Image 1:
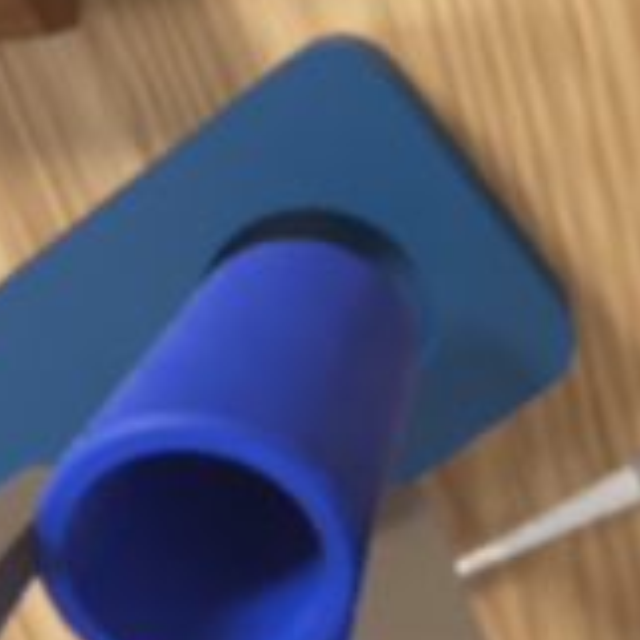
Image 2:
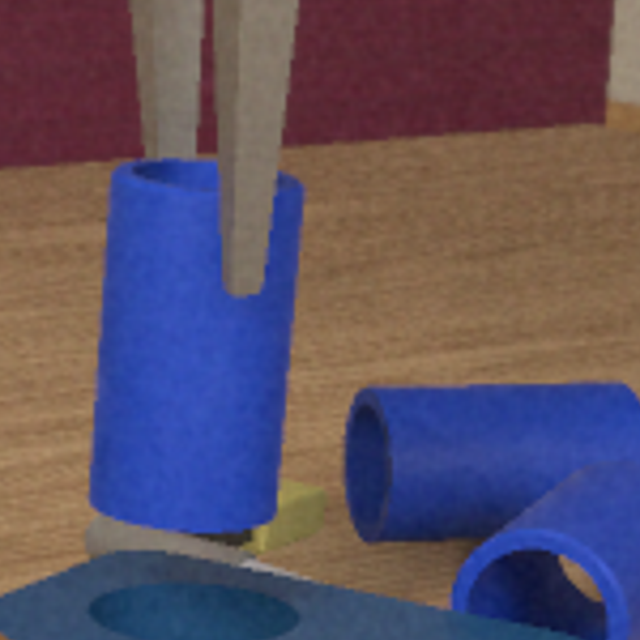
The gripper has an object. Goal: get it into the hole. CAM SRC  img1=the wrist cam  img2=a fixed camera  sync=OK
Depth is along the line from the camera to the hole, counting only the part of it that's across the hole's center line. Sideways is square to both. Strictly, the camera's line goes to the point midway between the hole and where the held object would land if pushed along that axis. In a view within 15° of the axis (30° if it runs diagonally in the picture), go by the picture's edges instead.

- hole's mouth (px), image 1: (317, 322)
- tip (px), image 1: (303, 349)
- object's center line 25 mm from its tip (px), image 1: (265, 425)
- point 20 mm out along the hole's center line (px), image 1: (296, 368)
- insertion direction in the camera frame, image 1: [-0.05, -0.36, 0.93]
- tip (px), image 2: (182, 505)
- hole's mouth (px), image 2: (193, 613)
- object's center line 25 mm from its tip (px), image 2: (193, 363)
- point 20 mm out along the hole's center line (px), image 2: (198, 502)
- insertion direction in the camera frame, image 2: [-0.03, 0.96, 0.28]
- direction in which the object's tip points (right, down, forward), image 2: [-0.07, 0.95, 0.30]
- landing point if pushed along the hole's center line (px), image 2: (177, 612)
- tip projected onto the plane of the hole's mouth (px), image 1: (323, 307)
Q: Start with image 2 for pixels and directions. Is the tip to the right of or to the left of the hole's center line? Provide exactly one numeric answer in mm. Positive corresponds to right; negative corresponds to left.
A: -2.8
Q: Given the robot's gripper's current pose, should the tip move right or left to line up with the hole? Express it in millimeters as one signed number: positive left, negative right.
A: -2.8
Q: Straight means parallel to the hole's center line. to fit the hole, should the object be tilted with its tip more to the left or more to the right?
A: right
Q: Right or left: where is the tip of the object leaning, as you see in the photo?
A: left
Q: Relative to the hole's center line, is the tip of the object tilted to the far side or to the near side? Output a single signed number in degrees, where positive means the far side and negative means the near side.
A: 1
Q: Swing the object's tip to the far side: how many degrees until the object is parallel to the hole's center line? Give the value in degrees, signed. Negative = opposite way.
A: -1
